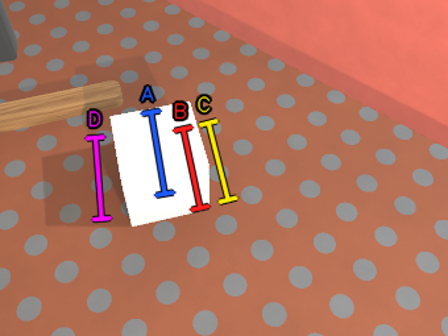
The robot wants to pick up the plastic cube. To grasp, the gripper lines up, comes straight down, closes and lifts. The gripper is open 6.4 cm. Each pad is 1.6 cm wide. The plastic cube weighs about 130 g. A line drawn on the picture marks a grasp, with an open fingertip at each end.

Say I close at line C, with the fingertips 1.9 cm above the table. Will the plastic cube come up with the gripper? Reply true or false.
false
